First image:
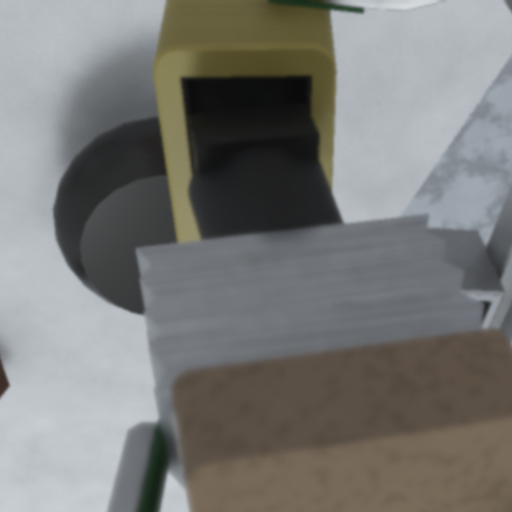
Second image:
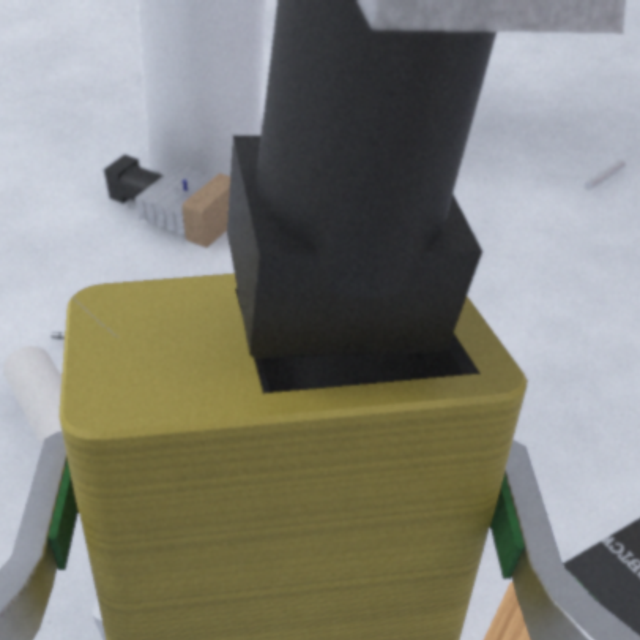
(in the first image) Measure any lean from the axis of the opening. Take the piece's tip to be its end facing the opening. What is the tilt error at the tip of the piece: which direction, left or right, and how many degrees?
Left, 10.3°
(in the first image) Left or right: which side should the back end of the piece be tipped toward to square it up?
Left
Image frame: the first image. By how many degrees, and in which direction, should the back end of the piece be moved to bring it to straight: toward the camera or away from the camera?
4.5°, away from the camera
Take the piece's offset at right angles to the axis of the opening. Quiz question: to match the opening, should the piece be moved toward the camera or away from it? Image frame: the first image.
Toward it
